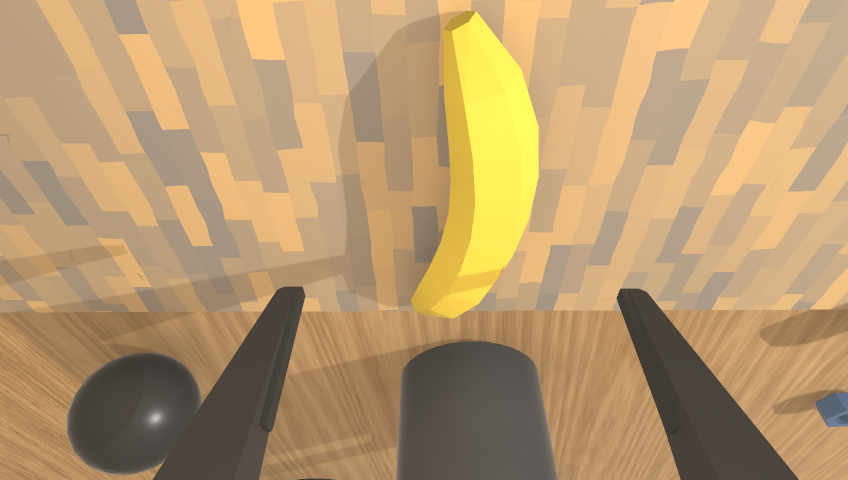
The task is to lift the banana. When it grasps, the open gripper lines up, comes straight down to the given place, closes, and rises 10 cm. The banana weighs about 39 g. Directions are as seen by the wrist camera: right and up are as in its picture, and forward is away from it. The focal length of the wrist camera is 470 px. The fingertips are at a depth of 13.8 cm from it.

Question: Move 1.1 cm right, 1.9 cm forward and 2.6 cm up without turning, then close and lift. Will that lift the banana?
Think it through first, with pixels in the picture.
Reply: Open fingertips: (350, 207) and (626, 208)
Their height above the table: 0.8 cm
Way in: clear.
The fingers overlap it by 1.5 cm from their tips.
Width at the pads: 2.6 cm
Once gripped, the pads press on it about 5° from head-on.
Weight: about 39 g
Center of mass: (476, 214), 0.4 cm horizontally from the middle of where it's gripped
The pads can hold that.
Answer: Yes.

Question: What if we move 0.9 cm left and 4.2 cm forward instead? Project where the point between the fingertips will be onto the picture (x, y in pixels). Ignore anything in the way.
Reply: (429, 279)

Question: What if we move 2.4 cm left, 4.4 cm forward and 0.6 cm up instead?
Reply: (391, 263)

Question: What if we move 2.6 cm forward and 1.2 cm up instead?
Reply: (454, 250)

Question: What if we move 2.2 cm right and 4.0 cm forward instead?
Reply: (510, 280)

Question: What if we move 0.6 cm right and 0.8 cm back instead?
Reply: (486, 294)
